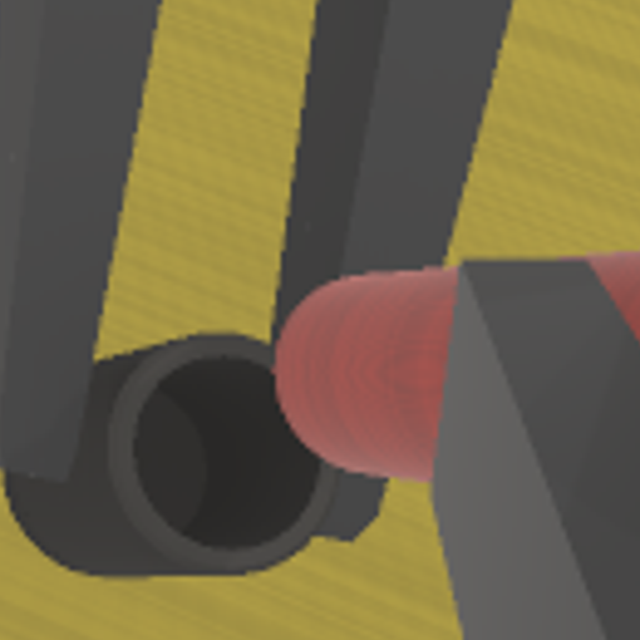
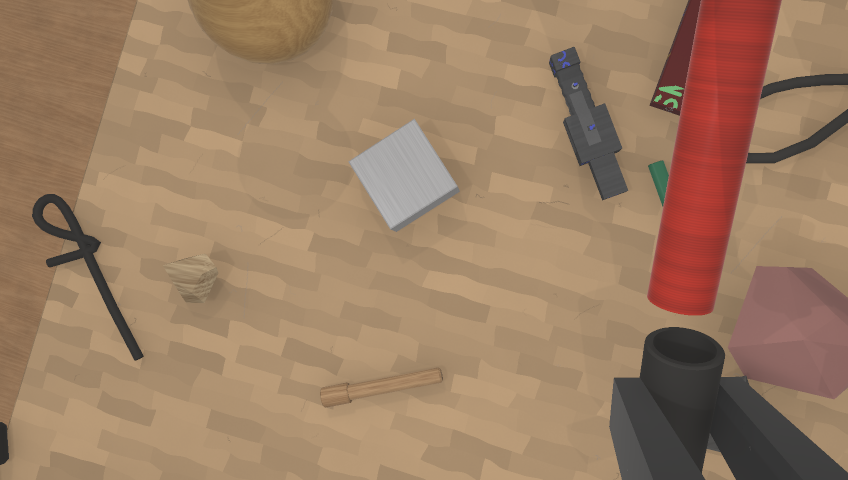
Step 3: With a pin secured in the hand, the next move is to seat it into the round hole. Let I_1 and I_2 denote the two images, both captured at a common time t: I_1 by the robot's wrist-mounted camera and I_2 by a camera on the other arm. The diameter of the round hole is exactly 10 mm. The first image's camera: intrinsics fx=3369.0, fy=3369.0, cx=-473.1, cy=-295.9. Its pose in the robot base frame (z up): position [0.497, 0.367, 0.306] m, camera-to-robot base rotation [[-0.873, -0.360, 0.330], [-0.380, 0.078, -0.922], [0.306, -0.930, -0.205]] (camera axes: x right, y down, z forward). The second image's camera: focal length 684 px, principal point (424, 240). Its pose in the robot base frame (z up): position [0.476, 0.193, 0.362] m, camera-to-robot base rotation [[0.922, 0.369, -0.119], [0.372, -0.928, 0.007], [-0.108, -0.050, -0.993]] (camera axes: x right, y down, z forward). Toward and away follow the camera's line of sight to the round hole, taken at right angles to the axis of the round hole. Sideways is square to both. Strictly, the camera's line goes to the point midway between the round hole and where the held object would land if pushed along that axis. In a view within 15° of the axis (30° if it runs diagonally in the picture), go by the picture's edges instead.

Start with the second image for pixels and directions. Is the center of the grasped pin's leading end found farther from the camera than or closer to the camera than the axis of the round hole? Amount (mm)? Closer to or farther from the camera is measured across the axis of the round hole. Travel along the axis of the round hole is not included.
Closer, 5.3 mm

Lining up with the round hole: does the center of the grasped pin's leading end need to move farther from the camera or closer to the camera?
Farther

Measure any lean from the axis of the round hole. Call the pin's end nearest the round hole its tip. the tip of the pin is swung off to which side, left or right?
left

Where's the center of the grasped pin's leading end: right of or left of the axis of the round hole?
Left

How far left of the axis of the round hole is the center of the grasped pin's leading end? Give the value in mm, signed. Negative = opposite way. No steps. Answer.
1.7

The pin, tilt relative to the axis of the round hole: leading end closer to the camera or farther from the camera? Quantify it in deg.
Closer, 6°

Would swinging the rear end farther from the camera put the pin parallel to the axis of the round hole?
No
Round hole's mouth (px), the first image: (226, 452)
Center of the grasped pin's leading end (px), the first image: (372, 374)
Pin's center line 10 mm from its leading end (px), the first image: (424, 375)
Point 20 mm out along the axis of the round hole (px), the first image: (348, 435)
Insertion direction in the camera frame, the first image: [-0.08, 0.25, 0.96]
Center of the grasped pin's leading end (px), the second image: (680, 301)
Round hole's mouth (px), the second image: (684, 345)
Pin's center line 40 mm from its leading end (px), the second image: (735, 28)
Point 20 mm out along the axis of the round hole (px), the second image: (703, 235)
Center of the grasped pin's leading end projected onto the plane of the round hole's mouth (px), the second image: (670, 360)
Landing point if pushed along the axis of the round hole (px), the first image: (305, 386)
